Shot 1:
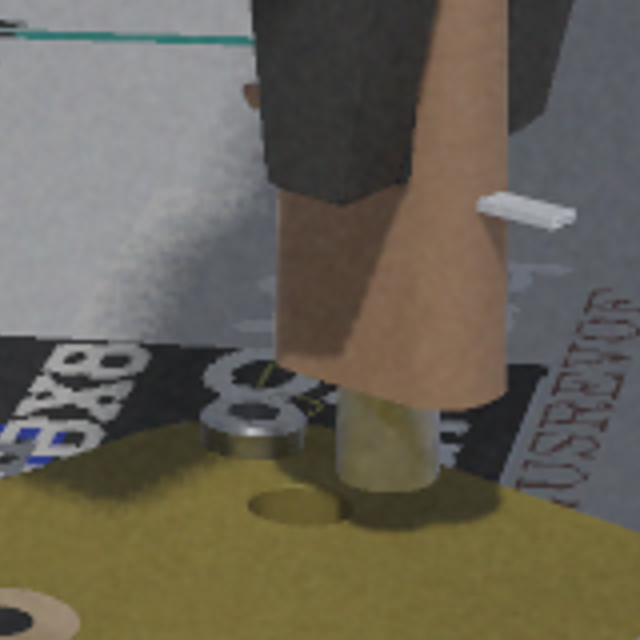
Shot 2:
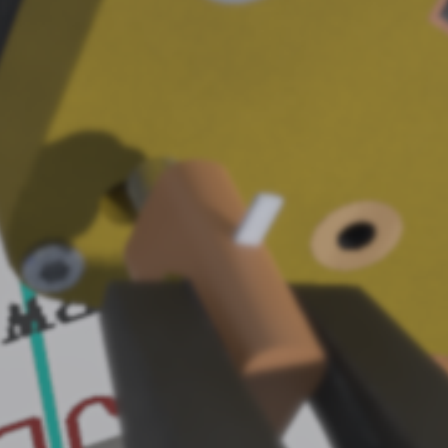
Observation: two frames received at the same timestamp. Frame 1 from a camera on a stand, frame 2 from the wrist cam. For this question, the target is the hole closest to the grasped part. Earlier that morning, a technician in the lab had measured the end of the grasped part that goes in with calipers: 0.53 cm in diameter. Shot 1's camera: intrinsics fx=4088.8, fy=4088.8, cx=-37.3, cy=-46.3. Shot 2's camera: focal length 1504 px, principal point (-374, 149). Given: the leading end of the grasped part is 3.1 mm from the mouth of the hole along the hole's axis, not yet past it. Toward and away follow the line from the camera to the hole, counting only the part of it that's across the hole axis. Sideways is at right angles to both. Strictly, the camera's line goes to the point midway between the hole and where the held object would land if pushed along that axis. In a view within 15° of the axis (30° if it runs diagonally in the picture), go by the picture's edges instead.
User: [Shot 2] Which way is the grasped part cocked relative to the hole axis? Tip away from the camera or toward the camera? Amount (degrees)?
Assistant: Toward, 2°
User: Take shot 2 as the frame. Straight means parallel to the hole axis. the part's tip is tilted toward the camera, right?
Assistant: yes
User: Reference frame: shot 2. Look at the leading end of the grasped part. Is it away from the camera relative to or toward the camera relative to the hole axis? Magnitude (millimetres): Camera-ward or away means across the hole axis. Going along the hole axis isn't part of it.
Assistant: Toward, 4.4 mm
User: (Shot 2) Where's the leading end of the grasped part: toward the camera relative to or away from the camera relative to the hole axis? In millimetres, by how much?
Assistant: Toward, 4.4 mm
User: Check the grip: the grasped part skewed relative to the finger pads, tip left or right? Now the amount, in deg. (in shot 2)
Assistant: Left, 1°
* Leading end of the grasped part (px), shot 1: (387, 475)
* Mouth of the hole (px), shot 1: (301, 505)
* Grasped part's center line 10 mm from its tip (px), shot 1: (389, 292)
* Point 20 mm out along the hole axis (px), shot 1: (317, 143)
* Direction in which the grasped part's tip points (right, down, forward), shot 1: [0.01, 0.97, 0.24]
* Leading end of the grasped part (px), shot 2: (156, 178)
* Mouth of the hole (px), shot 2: (130, 203)
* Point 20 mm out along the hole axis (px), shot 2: (194, 347)
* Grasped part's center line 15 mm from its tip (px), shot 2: (209, 288)
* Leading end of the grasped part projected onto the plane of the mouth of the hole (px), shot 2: (146, 158)
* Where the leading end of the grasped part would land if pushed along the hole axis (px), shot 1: (384, 531)
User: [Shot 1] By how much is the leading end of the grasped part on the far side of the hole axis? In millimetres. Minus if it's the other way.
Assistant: -3.1
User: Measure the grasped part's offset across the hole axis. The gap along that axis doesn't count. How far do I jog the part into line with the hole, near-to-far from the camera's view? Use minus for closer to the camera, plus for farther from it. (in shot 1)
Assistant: +3.1 mm
